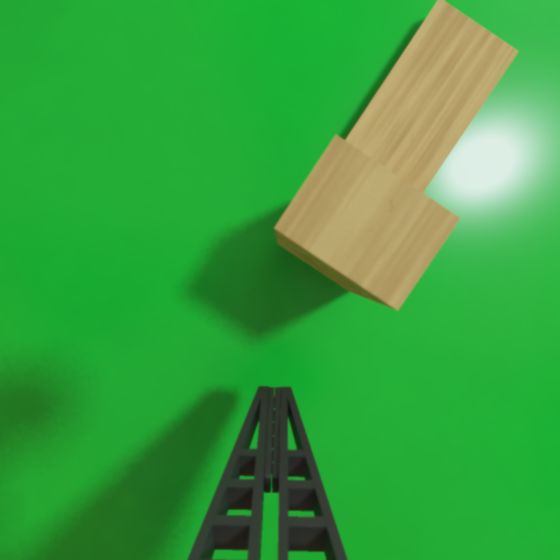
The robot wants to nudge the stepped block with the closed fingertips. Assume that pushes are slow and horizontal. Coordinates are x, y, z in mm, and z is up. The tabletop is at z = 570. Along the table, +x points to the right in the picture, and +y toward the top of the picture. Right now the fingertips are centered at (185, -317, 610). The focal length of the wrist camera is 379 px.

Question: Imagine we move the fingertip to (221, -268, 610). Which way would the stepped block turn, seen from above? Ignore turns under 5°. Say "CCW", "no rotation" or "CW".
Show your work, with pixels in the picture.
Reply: The push goes from (274, 393) to (375, 258).
In the picture, it goes mostly up.
The center of mass is at (370, 191). Projected to the push's height, it's at (379, 183).
The push's line passes right of the center of mass.
Pushing up, right of the center of mass, turns it counterclockwise.
Answer: CCW

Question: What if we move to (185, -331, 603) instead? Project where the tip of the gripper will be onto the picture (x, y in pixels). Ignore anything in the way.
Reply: (275, 423)

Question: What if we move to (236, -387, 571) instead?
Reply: (384, 513)

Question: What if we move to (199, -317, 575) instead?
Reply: (305, 368)

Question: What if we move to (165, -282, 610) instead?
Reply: (216, 297)
